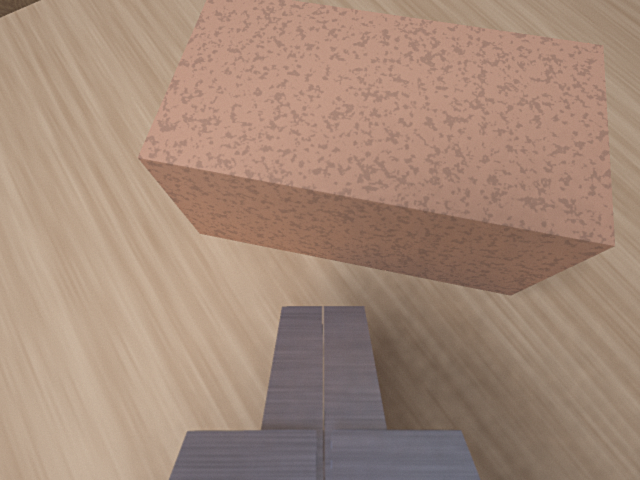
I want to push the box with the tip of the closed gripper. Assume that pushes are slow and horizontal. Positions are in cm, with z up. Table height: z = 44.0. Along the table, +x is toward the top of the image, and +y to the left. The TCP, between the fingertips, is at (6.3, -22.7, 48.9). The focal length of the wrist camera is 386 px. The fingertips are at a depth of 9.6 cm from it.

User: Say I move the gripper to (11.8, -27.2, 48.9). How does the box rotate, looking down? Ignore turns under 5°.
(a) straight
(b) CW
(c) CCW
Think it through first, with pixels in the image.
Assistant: The push goes from (323, 325) to (474, 138).
In the image, it goes mostly up.
The center of mass is at (372, 153). Projected to the push's height, it's at (380, 114).
The push's line passes right of the center of mass.
Pushing up, right of the center of mass, turns it counterclockwise.
Answer: c
